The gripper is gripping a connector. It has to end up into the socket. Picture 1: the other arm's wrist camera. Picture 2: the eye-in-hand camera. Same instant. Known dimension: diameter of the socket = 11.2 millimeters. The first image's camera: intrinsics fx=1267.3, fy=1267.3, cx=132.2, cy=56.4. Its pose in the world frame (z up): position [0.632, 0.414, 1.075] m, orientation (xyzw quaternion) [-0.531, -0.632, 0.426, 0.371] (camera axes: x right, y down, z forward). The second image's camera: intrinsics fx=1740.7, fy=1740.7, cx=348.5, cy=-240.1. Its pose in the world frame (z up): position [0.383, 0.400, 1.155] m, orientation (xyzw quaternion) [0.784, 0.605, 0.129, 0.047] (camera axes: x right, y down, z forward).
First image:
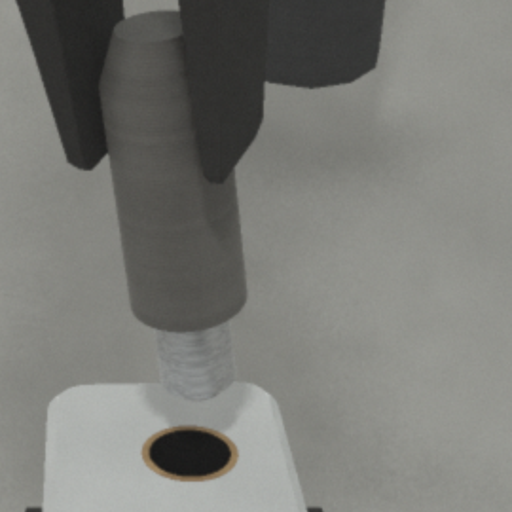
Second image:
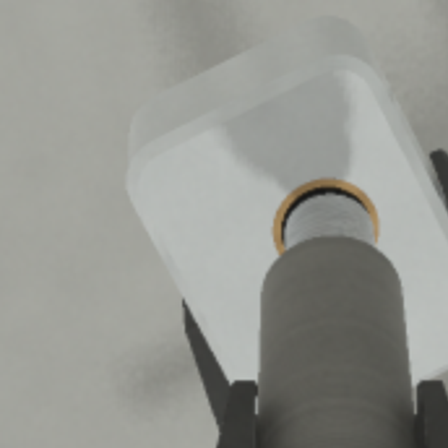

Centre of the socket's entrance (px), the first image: (189, 452)
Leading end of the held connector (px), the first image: (199, 384)
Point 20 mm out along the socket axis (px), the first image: (191, 319)
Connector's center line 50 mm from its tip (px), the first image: (157, 47)
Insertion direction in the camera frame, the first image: [0.00, 0.96, 0.28]
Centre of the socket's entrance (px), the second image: (326, 229)
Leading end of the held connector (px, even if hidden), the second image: (329, 225)
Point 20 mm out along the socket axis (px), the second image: (341, 305)
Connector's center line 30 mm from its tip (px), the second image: (335, 391)
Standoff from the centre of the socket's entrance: 8 mm
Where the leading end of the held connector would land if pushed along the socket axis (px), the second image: (323, 197)
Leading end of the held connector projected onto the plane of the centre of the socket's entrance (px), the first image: (198, 436)

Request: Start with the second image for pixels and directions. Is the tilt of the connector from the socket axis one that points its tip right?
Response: Yes

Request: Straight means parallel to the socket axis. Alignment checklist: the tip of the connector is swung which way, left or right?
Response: right

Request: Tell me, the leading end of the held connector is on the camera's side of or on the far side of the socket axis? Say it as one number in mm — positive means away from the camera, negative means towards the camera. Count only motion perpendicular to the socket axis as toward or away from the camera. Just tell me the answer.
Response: -4

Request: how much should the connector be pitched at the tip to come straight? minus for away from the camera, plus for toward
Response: -7.7°

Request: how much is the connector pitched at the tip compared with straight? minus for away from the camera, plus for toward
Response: +7.7°

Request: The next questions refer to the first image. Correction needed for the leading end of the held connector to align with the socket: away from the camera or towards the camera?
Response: Towards
